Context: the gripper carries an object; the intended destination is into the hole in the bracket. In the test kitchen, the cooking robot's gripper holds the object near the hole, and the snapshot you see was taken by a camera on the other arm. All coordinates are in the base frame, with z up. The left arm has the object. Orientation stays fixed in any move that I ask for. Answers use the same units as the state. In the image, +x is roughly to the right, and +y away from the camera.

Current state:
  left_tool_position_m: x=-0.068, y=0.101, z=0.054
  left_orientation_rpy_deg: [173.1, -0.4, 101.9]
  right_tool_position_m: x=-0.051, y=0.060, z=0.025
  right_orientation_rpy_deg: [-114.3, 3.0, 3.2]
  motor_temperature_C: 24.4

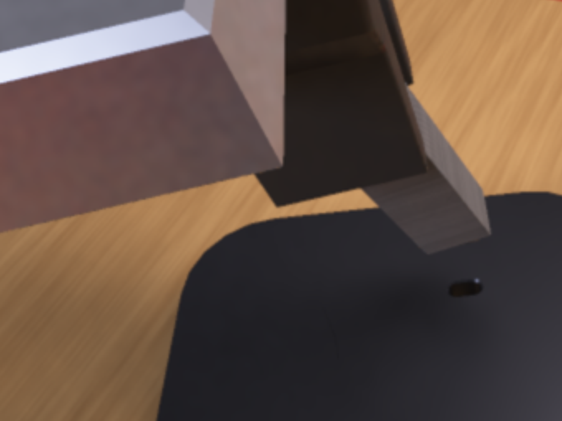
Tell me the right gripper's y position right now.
0.060 m

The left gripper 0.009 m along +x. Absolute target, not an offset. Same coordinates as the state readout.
x=-0.059, y=0.101, z=0.054

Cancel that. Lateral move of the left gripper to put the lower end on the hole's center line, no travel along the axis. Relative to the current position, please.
x=-0.001, y=-0.003, z=0.000
